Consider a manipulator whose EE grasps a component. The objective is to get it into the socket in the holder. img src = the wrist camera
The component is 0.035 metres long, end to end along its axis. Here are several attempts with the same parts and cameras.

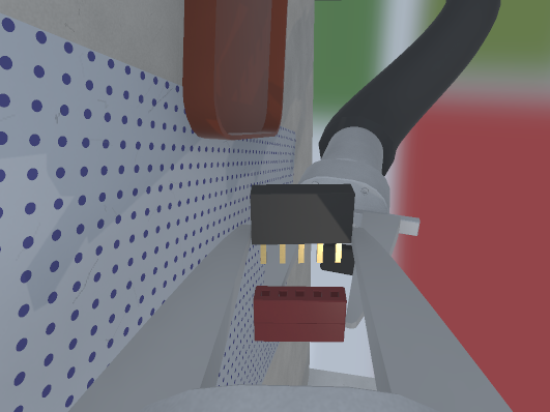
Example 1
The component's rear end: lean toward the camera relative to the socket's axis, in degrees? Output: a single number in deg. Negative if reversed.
0

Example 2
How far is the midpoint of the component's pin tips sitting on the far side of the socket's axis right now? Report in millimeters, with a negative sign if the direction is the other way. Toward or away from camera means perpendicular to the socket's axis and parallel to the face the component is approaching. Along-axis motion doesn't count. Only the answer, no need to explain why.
-4.1

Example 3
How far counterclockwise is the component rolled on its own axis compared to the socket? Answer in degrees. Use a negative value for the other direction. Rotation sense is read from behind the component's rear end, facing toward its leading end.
4

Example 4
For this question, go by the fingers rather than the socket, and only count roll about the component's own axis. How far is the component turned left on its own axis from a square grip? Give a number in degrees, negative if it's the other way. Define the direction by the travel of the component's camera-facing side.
-4
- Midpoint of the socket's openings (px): (300, 293)
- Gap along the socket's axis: 20.2 mm

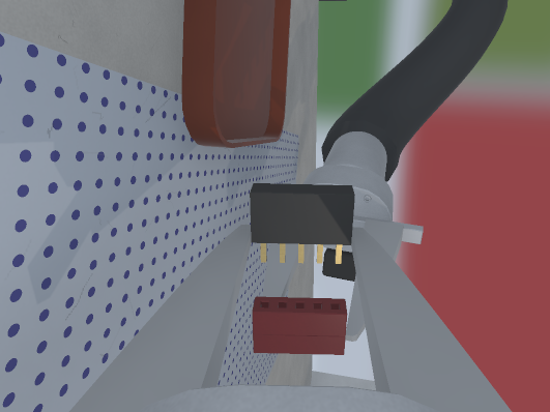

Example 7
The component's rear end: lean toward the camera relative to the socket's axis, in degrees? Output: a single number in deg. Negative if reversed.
0

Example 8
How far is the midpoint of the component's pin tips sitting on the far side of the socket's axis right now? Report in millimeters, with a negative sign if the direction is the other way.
0.0

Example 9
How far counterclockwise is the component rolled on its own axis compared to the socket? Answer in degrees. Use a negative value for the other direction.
0

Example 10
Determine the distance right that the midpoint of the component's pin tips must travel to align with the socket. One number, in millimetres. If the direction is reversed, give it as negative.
0.0

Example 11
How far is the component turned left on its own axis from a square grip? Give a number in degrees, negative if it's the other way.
0
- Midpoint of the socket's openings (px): (299, 304)
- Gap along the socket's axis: 23.3 mm

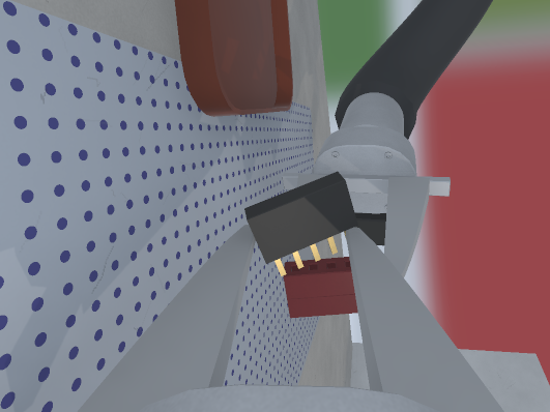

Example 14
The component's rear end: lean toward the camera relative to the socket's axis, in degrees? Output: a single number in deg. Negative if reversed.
4

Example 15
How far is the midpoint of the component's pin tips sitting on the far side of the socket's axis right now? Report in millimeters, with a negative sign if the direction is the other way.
0.3

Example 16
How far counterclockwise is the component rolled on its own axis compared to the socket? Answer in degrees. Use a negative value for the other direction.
15

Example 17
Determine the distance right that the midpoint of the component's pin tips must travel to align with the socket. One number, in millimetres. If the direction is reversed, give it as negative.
5.7

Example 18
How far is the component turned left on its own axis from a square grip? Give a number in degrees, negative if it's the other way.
-16
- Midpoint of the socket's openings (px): (331, 264)
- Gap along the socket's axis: 3.7 mm

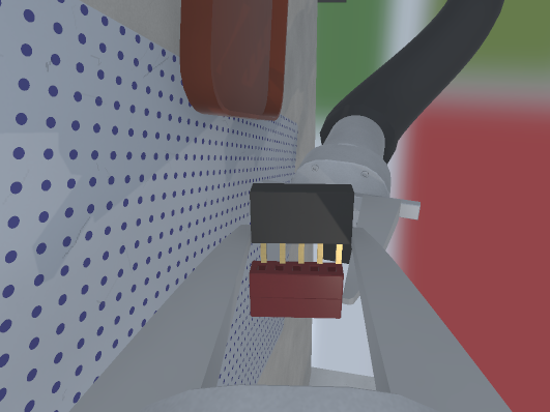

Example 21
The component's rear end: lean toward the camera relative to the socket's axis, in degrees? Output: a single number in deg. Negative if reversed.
-1

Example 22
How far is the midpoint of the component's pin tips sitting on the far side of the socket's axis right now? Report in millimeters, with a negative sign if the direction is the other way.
-6.7

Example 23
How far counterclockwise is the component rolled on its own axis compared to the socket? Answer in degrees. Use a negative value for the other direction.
1

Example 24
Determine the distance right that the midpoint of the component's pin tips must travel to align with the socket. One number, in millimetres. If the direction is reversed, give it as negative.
-1.9

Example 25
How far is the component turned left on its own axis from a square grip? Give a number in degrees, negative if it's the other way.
-1
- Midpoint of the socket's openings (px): (296, 267)
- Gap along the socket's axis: 7.9 mm

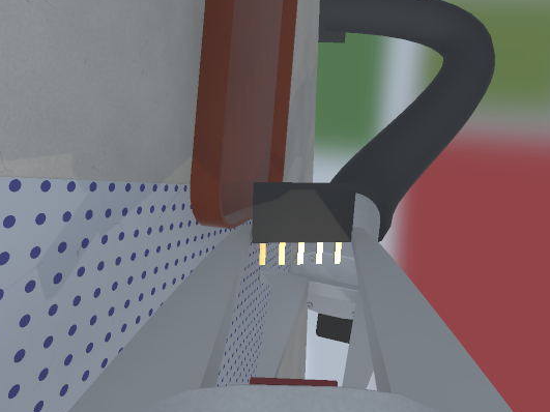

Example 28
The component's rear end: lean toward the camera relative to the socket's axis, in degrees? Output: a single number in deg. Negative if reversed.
-1

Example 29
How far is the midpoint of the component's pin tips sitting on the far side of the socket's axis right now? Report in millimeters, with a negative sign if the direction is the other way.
0.1

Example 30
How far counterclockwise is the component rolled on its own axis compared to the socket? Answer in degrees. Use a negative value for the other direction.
8

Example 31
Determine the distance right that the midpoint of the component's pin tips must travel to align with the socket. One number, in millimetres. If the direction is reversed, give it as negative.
-0.1

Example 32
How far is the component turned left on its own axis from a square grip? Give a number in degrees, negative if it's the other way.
-8
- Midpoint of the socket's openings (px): (293, 387)
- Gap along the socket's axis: 65.5 mm

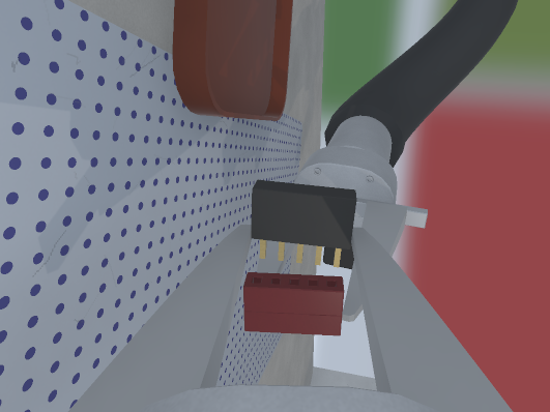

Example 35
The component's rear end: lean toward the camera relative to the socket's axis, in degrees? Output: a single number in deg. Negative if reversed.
1

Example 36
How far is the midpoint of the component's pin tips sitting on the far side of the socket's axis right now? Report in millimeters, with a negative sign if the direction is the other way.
4.4

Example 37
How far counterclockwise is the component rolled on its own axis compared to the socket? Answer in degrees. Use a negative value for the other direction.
-3

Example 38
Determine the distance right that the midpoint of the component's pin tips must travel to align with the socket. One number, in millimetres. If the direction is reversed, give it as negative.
-1.9

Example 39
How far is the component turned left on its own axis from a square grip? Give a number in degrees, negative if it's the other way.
5
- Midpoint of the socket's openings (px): (294, 281)
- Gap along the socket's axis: 7.0 mm

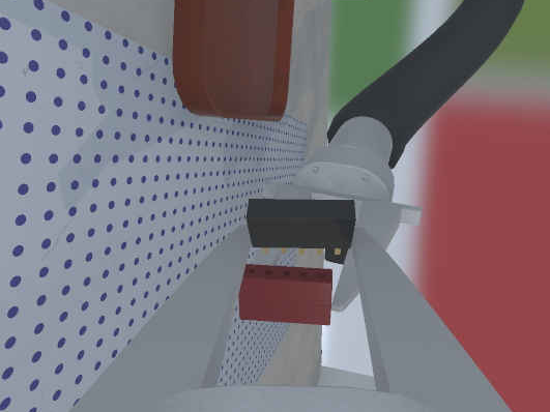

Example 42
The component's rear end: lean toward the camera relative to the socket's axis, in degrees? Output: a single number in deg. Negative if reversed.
29

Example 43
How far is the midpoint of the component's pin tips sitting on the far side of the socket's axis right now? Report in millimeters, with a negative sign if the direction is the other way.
2.4

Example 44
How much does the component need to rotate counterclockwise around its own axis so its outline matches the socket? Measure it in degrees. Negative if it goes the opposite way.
-3

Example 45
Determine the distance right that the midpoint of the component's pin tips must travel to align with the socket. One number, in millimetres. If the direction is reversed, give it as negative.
-7.0

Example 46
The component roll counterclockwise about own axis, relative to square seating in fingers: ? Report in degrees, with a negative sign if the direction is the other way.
0
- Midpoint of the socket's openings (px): (286, 272)
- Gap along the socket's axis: 9.6 mm
